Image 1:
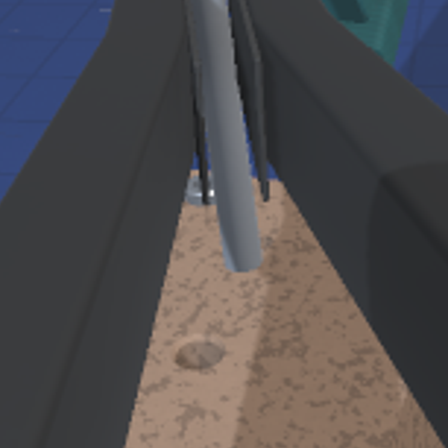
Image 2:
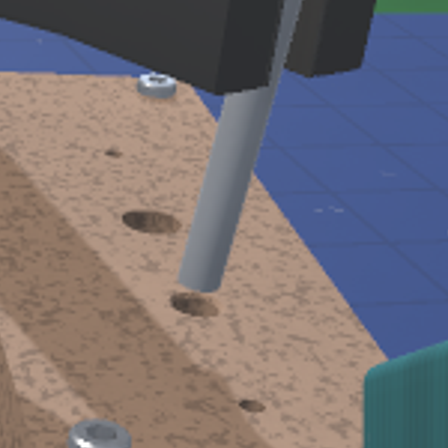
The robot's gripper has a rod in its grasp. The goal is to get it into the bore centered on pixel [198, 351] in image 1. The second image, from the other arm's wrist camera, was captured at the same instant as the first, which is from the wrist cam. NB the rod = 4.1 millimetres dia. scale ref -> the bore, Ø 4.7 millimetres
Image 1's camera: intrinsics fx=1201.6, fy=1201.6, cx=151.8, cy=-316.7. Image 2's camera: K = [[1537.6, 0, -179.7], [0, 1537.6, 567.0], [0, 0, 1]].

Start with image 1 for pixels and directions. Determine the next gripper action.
Tilt the rod's tail end 2.2° to the right, pivoting on its bottom. Shift the rod 5.5 mm to the left and 5.3 mm nearer to the camera. Then push it straight in.
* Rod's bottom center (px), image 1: (243, 261)
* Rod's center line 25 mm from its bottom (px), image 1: (211, 30)
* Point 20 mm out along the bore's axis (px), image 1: (178, 163)
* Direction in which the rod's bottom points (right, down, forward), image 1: [0.14, 0.99, 0.07]
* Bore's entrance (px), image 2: (196, 304)
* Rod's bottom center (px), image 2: (198, 282)
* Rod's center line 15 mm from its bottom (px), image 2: (241, 127)
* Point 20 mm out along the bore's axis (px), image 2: (240, 107)
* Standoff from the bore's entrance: 5.8 mm
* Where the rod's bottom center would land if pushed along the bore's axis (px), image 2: (186, 337)
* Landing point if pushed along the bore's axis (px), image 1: (248, 313)
